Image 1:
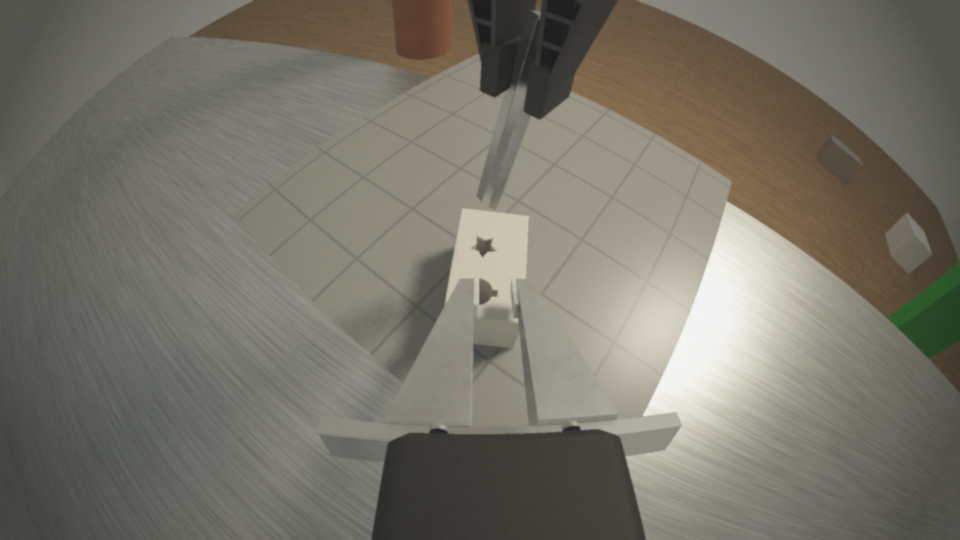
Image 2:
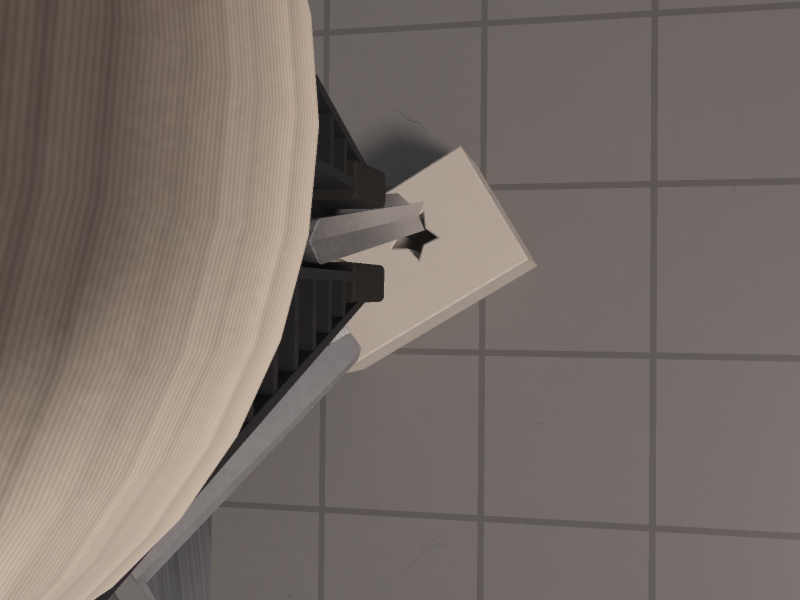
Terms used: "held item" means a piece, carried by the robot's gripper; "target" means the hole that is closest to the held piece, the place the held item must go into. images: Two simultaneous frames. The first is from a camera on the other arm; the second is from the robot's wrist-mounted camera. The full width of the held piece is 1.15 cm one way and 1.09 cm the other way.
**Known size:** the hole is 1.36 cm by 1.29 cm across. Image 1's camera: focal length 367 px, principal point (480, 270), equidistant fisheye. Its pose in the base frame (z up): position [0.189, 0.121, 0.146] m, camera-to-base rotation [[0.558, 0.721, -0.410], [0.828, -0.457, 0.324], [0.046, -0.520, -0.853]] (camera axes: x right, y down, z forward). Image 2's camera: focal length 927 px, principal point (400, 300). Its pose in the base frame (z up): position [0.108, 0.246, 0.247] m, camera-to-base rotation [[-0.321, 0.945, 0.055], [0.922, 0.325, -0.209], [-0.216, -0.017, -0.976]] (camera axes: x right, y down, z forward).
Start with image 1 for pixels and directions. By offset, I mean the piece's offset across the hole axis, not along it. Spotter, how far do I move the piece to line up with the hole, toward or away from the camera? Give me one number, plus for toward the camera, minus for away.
+4.7 mm
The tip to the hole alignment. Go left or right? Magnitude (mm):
0.3 mm left
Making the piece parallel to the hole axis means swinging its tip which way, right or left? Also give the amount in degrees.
8° right
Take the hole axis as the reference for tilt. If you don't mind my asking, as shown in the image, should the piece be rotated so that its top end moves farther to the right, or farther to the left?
Its top end should move 8° farther to the left.
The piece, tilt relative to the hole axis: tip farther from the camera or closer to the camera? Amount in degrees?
4° farther
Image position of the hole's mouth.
(483, 246)
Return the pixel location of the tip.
(488, 201)
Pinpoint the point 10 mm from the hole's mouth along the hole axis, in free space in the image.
(484, 234)
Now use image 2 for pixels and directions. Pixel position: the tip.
(405, 215)
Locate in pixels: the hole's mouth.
(412, 235)
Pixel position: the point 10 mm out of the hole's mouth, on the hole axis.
(405, 232)
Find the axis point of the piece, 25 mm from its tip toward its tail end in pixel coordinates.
(383, 220)
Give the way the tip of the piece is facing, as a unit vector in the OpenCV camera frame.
[0.20, -0.13, 0.97]
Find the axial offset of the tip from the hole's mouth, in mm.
28.9
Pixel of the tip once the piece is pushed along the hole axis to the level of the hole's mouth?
(427, 226)
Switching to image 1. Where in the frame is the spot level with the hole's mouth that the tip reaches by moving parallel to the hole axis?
(484, 238)
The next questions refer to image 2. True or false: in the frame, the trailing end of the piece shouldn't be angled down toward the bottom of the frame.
True
